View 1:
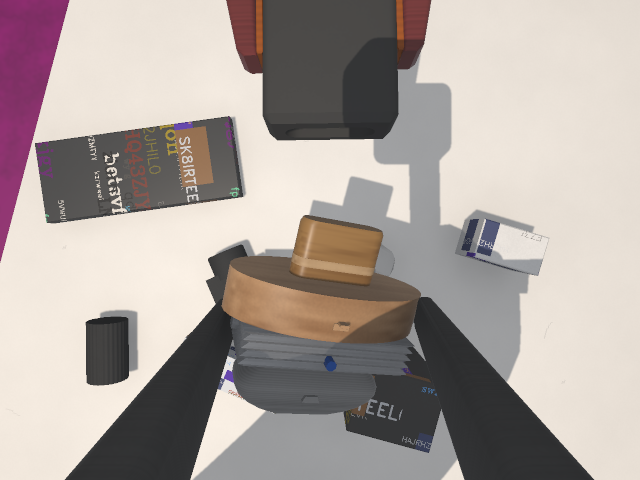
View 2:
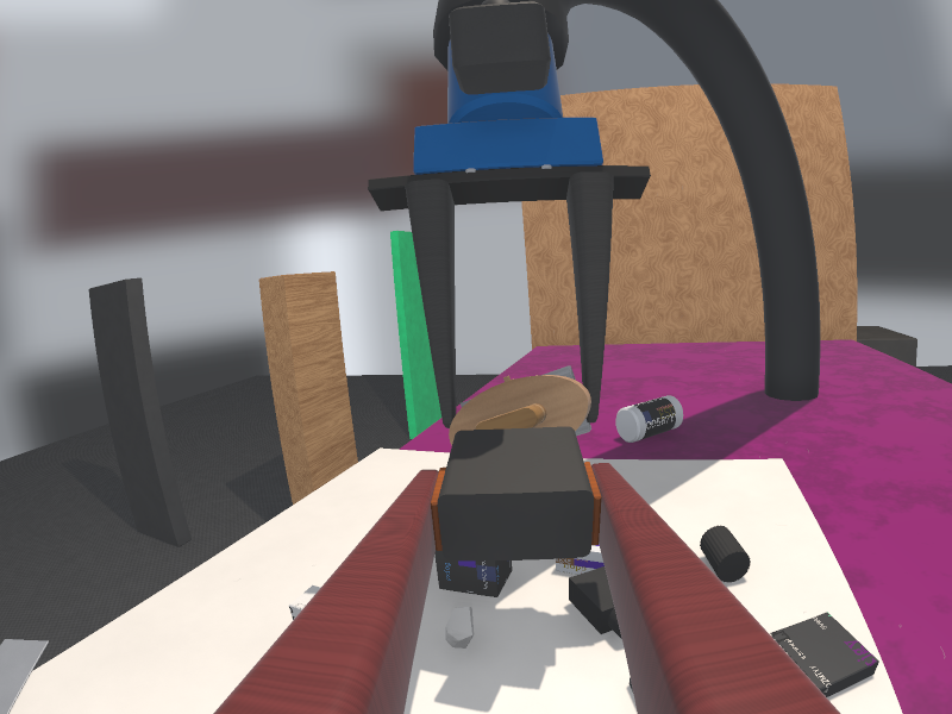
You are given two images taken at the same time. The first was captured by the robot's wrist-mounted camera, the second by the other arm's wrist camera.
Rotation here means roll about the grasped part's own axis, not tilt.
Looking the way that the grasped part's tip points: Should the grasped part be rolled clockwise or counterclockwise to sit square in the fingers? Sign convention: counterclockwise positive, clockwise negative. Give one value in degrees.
+16.8

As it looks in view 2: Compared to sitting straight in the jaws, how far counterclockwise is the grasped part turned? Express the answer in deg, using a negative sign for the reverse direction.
+16.8

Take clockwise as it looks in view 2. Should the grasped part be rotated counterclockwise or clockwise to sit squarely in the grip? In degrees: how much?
16.8 deg clockwise
